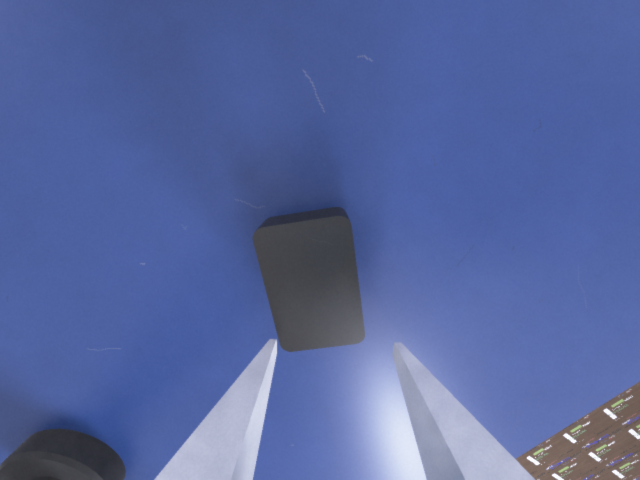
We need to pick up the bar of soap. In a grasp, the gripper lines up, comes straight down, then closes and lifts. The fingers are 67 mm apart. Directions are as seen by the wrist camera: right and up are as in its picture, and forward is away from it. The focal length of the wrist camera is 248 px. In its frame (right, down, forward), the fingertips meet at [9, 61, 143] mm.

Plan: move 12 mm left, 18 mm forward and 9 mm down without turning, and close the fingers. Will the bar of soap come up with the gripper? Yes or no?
No

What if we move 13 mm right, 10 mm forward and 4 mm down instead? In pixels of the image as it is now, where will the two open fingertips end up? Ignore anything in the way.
[300, 345] and [409, 348]

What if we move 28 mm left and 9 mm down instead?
[228, 360] and [344, 363]

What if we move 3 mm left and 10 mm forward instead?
[274, 338] and [383, 341]

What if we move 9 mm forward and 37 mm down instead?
[279, 398] and [388, 401]

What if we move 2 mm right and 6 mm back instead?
[278, 349] and [399, 352]
